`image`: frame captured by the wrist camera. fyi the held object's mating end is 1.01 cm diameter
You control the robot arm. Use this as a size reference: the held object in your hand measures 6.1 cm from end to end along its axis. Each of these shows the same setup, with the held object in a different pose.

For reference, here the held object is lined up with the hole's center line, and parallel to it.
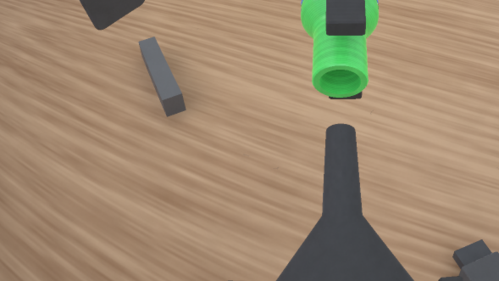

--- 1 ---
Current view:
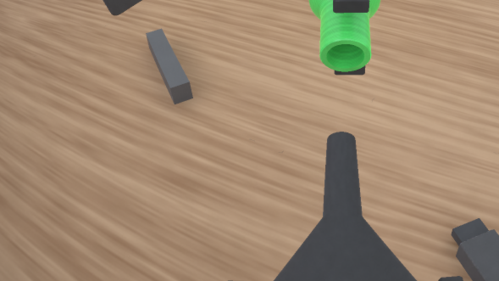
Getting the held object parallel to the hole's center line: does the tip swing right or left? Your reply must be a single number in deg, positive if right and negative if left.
0

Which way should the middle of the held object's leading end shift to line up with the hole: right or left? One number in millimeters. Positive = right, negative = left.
+1.7

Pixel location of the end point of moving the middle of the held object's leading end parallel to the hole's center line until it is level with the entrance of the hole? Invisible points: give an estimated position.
(340, 56)

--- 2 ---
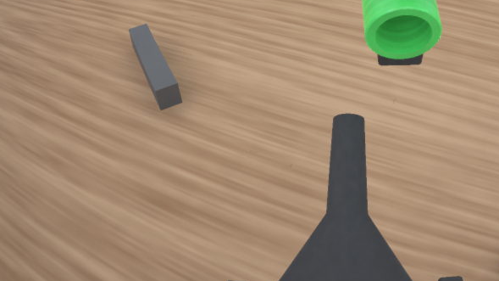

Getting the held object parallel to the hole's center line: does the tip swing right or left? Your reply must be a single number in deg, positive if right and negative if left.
-5

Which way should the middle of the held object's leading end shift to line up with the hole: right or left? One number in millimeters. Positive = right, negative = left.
+14.4

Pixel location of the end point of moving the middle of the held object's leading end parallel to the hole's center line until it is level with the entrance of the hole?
(348, 111)

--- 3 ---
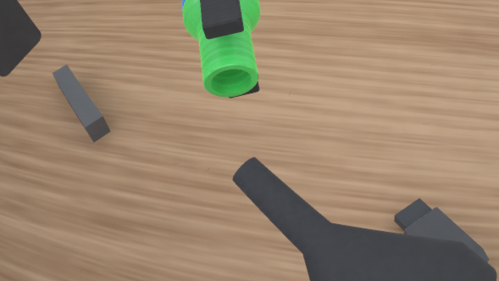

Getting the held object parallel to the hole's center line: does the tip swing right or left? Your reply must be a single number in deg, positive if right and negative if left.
+33

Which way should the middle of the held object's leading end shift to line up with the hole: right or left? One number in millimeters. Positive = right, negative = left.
+0.6

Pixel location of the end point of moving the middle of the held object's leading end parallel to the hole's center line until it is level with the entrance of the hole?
(227, 68)

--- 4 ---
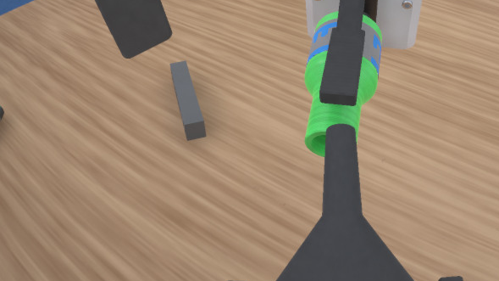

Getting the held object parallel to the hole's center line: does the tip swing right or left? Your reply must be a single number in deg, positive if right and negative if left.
+8

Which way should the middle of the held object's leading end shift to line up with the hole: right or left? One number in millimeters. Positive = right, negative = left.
-2.4

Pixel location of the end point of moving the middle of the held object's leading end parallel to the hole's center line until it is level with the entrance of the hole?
(343, 111)

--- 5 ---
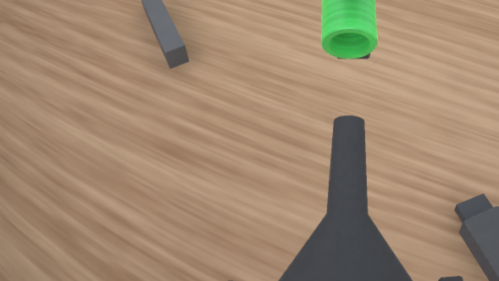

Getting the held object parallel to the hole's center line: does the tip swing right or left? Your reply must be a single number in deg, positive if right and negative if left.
-2

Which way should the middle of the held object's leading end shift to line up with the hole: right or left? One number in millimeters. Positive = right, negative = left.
+0.5

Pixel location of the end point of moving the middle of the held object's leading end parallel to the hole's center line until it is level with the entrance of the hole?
(347, 39)

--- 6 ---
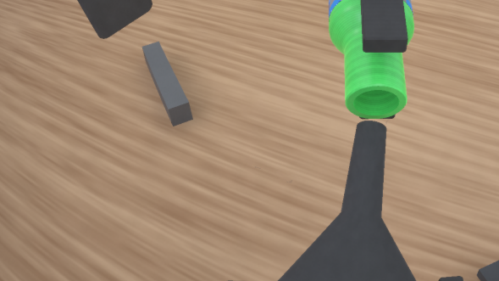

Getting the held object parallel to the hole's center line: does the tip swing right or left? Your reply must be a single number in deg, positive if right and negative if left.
-9

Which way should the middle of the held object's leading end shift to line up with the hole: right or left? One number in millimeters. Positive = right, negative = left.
+1.6

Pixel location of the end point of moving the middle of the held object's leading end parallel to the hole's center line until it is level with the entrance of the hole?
(370, 112)

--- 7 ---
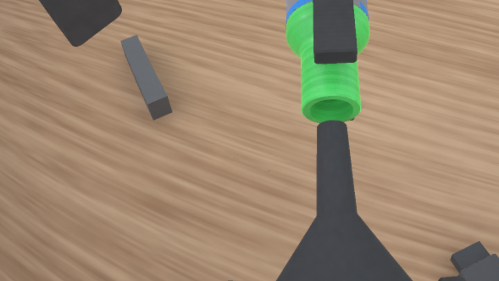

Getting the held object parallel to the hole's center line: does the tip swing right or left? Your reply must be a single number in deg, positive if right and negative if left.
0

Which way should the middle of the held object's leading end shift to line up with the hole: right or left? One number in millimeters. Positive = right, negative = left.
+0.1

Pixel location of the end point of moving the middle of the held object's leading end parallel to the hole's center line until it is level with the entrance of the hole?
(331, 110)
